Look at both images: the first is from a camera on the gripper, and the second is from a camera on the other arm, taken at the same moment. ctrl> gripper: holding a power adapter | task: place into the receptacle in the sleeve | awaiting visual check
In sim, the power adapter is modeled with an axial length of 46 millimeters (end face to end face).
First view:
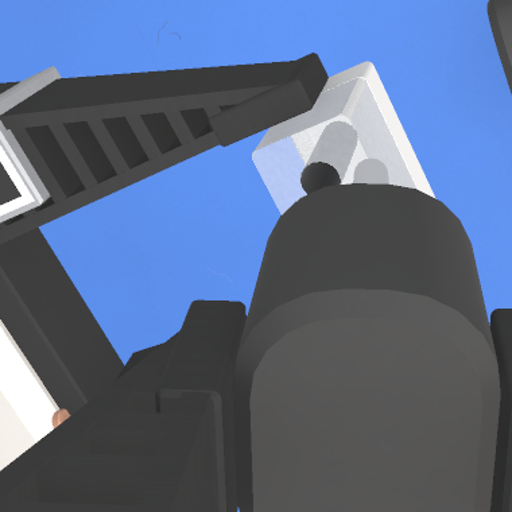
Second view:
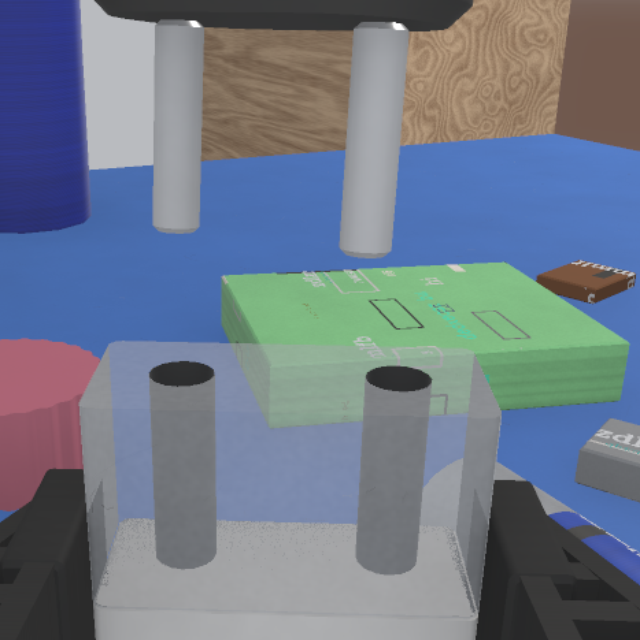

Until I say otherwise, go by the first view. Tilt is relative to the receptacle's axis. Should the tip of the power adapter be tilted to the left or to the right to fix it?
The tip should be tilted to the right.
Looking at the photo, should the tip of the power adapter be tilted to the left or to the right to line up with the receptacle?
To the right.
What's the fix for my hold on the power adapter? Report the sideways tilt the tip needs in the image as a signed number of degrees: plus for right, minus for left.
6°
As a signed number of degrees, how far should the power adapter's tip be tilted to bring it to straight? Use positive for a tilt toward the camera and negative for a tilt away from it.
+3°
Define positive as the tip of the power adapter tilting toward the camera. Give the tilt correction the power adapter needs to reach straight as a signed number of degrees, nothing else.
3
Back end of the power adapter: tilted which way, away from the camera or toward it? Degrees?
Toward the camera, 3°
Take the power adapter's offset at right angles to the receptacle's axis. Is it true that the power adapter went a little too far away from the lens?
No
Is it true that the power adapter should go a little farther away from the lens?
Yes
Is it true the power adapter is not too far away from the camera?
Yes
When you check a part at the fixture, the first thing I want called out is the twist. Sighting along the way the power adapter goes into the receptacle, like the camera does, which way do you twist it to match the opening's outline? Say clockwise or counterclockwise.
counterclockwise
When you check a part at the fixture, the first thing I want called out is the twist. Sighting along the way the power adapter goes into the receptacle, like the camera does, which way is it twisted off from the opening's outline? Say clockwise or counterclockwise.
clockwise
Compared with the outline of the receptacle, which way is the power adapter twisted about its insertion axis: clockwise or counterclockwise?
It's twisted clockwise.
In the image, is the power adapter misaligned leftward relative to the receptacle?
No
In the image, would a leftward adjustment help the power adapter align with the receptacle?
Yes
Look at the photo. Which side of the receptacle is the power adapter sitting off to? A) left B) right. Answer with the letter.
B
